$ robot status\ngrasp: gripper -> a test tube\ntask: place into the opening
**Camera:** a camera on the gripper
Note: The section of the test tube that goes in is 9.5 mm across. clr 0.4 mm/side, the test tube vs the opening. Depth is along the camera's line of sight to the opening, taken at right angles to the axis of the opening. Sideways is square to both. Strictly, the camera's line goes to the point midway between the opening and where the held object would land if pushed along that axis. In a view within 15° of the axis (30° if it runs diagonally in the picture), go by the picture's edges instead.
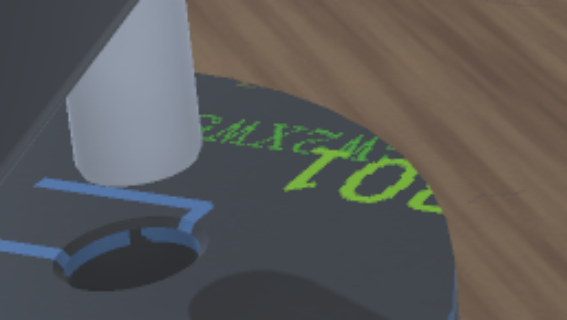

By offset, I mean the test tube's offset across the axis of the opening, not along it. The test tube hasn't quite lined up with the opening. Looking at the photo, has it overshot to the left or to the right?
It has overshot to the right.
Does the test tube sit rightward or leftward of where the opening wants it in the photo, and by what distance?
Rightward, 1.6 mm
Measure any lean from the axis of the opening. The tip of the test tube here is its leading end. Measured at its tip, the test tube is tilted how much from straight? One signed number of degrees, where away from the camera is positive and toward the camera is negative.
-3°
